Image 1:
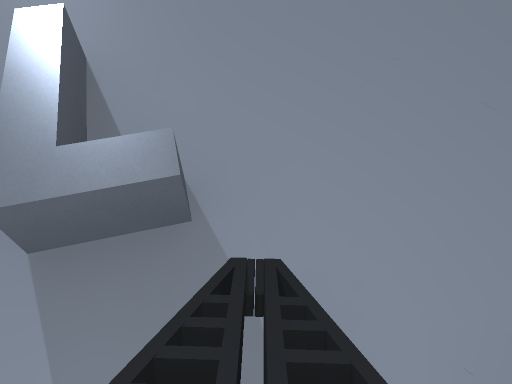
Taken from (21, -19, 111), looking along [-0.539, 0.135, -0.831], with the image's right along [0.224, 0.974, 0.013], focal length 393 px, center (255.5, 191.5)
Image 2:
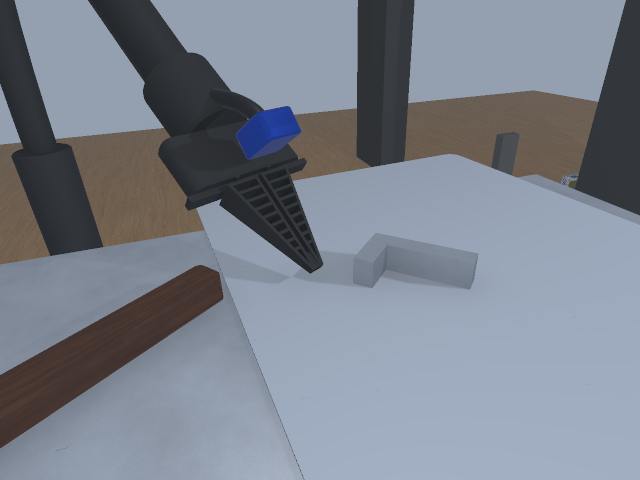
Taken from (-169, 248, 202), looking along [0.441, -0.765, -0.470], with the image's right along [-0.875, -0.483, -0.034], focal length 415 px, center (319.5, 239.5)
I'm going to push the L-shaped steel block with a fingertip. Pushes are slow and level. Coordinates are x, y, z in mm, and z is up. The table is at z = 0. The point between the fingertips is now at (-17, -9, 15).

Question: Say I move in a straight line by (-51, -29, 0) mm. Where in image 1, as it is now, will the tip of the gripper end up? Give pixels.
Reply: (131, 140)

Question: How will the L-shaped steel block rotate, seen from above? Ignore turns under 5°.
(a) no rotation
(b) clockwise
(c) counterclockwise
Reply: c
